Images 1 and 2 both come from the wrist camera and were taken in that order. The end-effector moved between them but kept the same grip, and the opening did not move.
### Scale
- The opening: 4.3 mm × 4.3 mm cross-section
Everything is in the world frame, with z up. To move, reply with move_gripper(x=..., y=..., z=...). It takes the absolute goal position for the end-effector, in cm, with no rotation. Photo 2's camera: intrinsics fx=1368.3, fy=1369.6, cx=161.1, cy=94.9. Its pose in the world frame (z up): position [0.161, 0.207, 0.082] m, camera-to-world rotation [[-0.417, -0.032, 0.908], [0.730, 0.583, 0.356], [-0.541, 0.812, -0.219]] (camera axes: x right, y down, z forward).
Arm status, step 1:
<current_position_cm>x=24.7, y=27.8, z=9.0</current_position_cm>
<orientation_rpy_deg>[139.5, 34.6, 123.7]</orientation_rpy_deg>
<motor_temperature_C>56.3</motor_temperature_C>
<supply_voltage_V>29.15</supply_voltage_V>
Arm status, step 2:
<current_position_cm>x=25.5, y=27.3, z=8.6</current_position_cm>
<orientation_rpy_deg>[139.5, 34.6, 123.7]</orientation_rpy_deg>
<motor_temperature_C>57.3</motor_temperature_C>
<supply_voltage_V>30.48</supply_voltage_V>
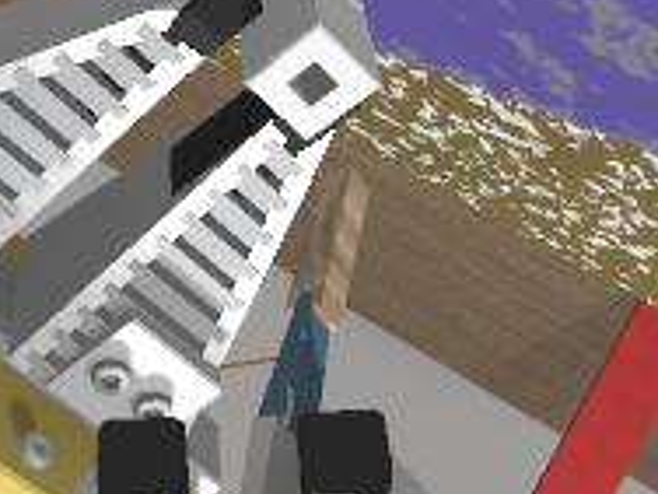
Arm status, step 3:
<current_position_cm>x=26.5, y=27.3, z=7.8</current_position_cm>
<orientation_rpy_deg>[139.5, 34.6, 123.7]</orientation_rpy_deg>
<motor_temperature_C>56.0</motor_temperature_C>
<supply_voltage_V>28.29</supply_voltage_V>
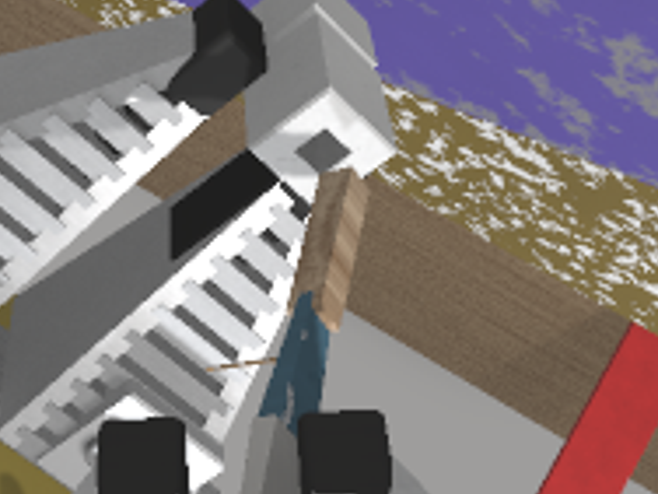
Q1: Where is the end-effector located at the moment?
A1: x=26.5, y=27.3, z=7.8
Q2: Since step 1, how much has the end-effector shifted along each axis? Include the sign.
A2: x=1.8, y=-0.5, z=-1.2
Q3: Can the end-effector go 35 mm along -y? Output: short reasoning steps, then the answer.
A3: Now at x=26.5, y=27.3, z=7.8
Move by x=0.0, y=-3.5, z=0.0
x: 26.5 + 0.0 = 26.5
y: 27.3 - 3.5 = 23.8
z: 7.8 + 0.0 = 7.8
=> move_gripper(x=26.5, y=23.8, z=7.8)
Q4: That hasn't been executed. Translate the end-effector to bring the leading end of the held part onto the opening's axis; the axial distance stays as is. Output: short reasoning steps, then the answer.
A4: Now at x=26.5, y=27.3, z=7.8
Move by x=0.0, y=-0.2, z=0.0
x: 26.5 + 0.0 = 26.5
y: 27.3 - 0.2 = 27.1
z: 7.8 + 0.0 = 7.8
=> move_gripper(x=26.5, y=27.1, z=7.8)
